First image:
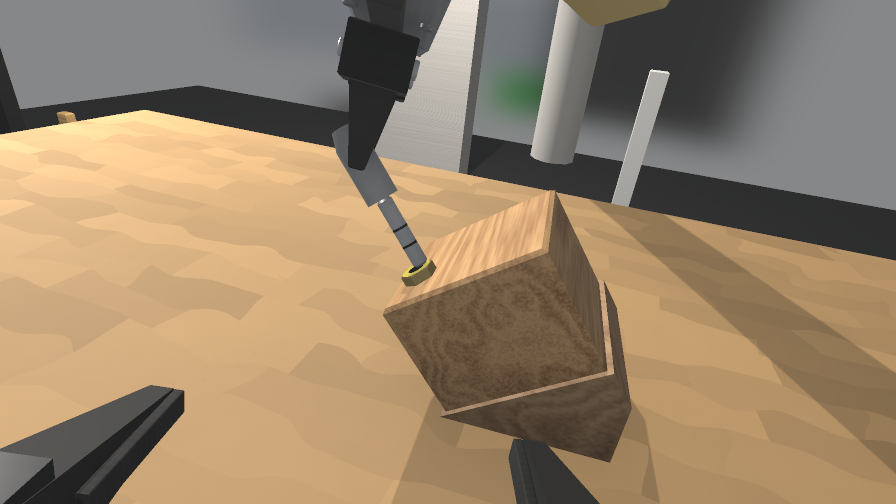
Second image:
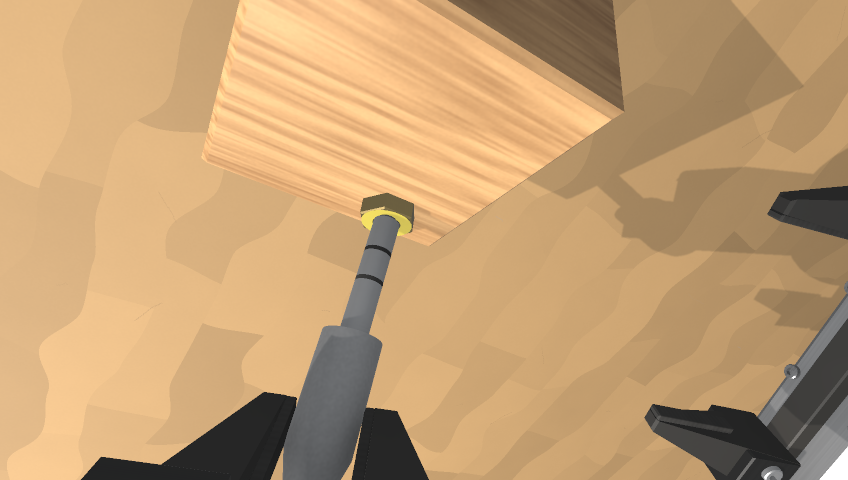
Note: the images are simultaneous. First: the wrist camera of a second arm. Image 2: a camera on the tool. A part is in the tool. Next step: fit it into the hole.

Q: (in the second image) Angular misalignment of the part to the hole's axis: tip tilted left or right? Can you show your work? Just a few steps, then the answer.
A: Tip at (387, 219)
50 mm back along its center line: (322, 436)
If it were straight, that would be at (347, 441)
The difference has a component of 24.9 px left
At about 5.24 px/mm, that's 24.9 / 5.24 = 4.8 mm
Its back end leans asin(4.8 / 50) = 6° that way, so its tip points right
Answer: right

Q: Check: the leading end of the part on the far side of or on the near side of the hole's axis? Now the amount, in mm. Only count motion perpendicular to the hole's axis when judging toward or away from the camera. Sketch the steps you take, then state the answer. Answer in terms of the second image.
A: The second image: tip at (387, 219), hole at (386, 223)
The first image: tip at (421, 264), hole at (416, 268)
Let g be the gap along the axis, d the offset away from the second image's camera, and s the offset to the right in the second image
s ≈ 0.1 mm
In the second image it looks -1.0 mm out along the axis: 0.87 g + 0.49 d = -1.0
In the first image it looks 2.6 mm across the axis (right is positive): -0.99 d - 0.15 s = 2.6
Solving: g = 0.3 mm, d = -2.6 mm
Answer: 2.6 mm to the near side
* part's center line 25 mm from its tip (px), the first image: (389, 210)
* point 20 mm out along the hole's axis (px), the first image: (390, 226)
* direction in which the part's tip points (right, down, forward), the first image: [0.49, 0.85, 0.19]
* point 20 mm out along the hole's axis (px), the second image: (372, 298)
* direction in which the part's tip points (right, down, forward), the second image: [0.21, -0.86, 0.47]
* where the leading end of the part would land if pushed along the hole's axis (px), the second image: (387, 218)
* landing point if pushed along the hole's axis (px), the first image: (421, 265)
